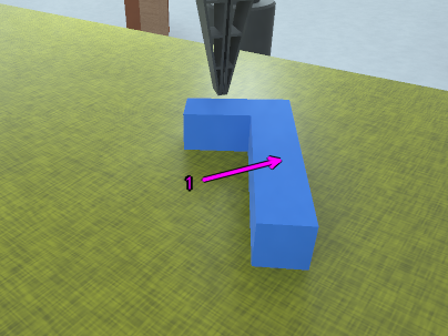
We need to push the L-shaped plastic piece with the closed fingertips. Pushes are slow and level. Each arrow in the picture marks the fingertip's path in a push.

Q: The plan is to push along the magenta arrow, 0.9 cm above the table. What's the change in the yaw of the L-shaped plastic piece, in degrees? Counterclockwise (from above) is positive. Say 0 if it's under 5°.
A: 17
